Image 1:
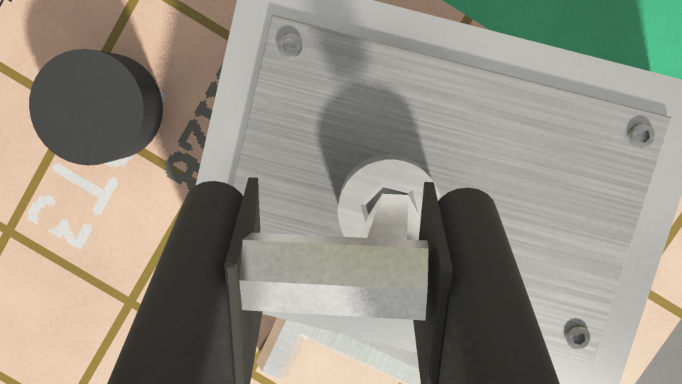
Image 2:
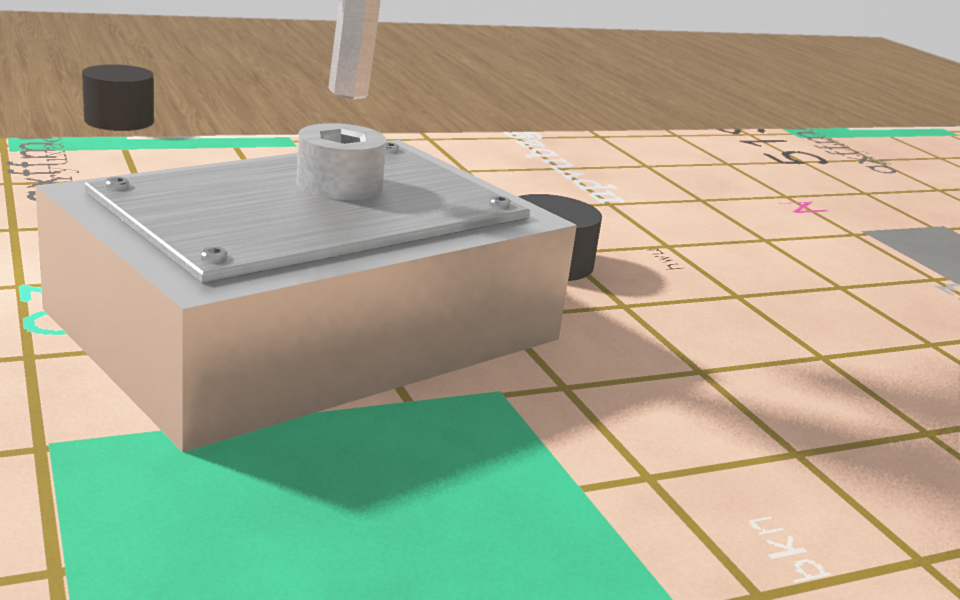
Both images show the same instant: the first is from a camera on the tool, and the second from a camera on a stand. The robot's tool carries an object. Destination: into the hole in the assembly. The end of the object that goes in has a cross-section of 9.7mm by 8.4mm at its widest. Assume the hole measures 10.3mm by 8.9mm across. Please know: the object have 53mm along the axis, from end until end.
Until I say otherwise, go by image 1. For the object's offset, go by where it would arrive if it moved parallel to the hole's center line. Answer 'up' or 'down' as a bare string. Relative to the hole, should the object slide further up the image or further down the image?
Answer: down
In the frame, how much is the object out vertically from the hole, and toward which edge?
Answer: 1.0 mm, toward the top edge
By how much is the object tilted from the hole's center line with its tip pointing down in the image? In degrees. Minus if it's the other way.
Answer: +1
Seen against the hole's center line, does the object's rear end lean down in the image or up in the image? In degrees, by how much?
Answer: Up, 1°
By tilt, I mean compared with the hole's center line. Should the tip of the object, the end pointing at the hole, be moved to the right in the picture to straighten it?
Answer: No
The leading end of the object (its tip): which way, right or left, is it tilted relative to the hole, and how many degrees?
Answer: Right, 4°
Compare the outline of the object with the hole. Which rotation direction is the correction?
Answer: Clockwise
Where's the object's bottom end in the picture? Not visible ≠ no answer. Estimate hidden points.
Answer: (394, 216)
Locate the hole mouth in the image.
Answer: (390, 211)
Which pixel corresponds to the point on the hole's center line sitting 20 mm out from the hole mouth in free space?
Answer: (395, 231)
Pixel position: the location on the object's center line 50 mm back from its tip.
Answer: (384, 282)
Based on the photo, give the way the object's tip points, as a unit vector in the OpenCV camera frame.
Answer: [0.10, -0.12, 0.99]
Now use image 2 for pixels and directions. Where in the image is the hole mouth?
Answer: (342, 136)
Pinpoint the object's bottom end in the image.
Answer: (347, 94)
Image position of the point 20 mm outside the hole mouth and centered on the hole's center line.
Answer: (347, 54)
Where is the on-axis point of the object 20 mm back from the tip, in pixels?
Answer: (358, 10)
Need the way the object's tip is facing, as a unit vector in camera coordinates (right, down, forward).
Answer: [-0.17, 0.91, 0.37]
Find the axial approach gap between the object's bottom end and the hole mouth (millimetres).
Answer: 10.6 mm
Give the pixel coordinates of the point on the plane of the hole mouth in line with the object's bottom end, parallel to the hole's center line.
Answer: (345, 137)
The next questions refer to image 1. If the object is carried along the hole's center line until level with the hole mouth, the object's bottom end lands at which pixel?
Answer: (391, 207)
